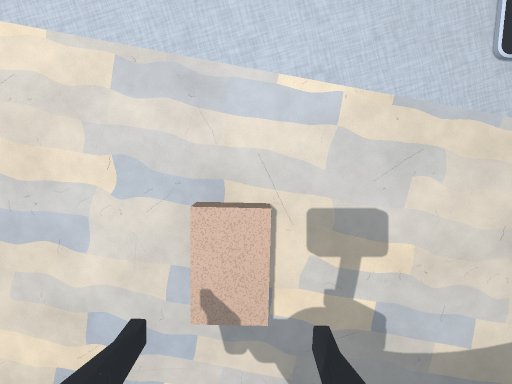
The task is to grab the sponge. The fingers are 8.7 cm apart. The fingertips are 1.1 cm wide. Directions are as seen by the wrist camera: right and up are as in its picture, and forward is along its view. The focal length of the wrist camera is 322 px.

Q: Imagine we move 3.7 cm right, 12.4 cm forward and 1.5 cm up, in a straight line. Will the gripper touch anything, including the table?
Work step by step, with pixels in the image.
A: Path of the gripper's tip: (229, 334) to (281, 258)
Height above the table: 13.0 cm to 0.5 cm
After 10.6 cm, a finger hits the sponge at (221, 257).
Answer: Yes

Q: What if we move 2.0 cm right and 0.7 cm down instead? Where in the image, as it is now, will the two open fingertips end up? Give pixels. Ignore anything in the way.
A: (184, 344) and (350, 350)

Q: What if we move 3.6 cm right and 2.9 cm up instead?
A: (215, 275) and (380, 281)

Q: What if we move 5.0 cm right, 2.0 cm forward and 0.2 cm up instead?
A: (244, 312) and (392, 318)

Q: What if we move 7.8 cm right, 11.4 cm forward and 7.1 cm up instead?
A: (279, 194) and (378, 198)

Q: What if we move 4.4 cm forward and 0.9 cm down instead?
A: (169, 316) and (300, 321)

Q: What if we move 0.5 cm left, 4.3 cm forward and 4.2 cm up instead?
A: (161, 239) and (293, 244)

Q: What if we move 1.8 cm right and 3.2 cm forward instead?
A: (193, 309) and (332, 314)

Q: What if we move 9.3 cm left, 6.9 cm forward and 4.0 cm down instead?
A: (52, 345) and (170, 350)
